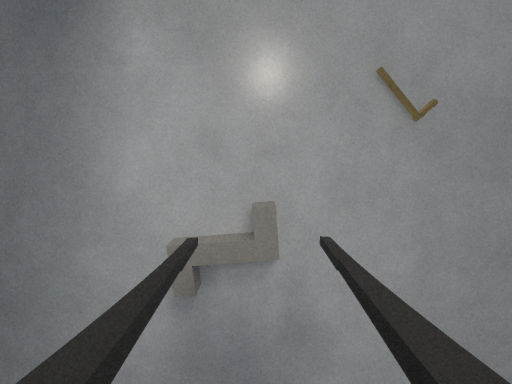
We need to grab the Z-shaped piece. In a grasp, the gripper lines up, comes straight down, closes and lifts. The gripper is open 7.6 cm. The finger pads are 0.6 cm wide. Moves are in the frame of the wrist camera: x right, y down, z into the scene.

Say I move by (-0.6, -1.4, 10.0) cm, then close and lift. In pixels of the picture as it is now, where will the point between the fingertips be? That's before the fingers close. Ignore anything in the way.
(251, 208)

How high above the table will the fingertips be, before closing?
0.9 cm

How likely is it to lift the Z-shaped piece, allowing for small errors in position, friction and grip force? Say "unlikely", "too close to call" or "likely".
likely
